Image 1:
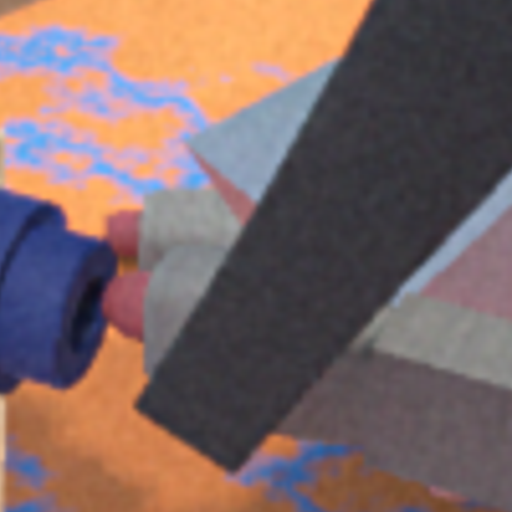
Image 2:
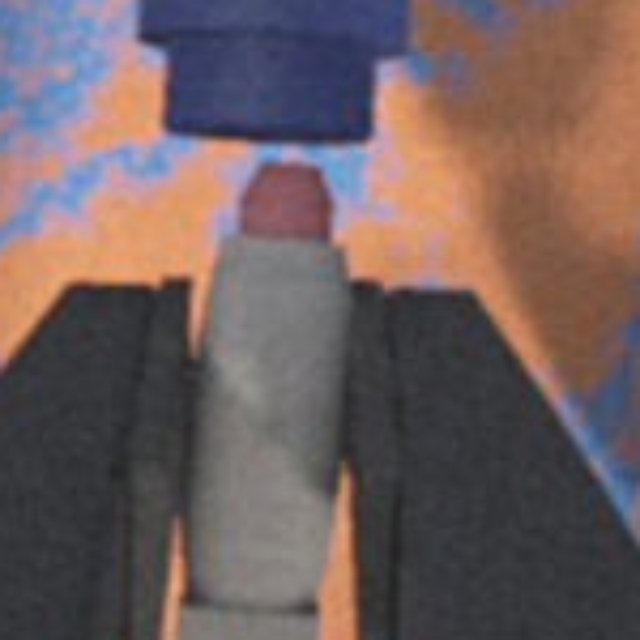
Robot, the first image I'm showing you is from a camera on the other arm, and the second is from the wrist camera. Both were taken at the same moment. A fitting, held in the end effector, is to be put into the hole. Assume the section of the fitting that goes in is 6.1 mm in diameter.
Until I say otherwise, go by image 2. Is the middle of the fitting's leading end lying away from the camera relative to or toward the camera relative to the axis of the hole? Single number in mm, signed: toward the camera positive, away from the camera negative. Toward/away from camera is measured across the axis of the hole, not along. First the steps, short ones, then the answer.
Image 2: tip at (290, 164), hole at (267, 138)
Image 1: tip at (112, 297), hole at (88, 316)
Let g be the gap along the axis, d the offset away from image 2's camera, and s the offset to the right in image 2
s ≈ 1.6 mm
In image 2 it looks 1.6 mm out along the axis: 1.0 g + 0.07 d = 1.6
In image 1 it looks -2.2 mm across the axis (down is positive): 0.75 d - 0.66 s = -2.2
Solving: g = 1.7 mm, d = -1.5 mm
=> 1.5

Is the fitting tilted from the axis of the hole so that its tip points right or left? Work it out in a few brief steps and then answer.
Tip at (290, 164)
20 mm back along its center line: (258, 501)
If it were straight, that would be at (271, 501)
The difference has a component of 12.7 px left
At about 16.53 px/mm, that's 12.7 / 16.53 = 0.8 mm
Its back end leans asin(0.8 / 20) = 2° that way, so its tip points right
=> Right

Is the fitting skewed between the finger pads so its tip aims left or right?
Right

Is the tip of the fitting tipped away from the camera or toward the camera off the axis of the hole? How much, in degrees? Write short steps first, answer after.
Tip at (290, 164)
20 mm back along its center line: (258, 501)
If it were straight, that would be at (271, 501)
The difference has a component of 0.9 px toward the camera
At about 2.02 px/mm, that's 0.9 / 2.02 = 0.4 mm
Its back end leans asin(0.4 / 20) = 1° that way, so its tip points away from the camera
=> Away, 1 degree

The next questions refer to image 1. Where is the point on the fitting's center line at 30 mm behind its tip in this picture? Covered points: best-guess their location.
(439, 394)

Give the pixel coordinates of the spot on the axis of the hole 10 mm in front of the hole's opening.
(192, 346)

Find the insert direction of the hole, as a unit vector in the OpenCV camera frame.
[-0.90, -0.23, 0.36]

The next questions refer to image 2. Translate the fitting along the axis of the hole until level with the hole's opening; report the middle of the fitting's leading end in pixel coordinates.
(292, 137)

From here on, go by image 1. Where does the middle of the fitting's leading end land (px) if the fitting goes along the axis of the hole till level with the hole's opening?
(95, 292)
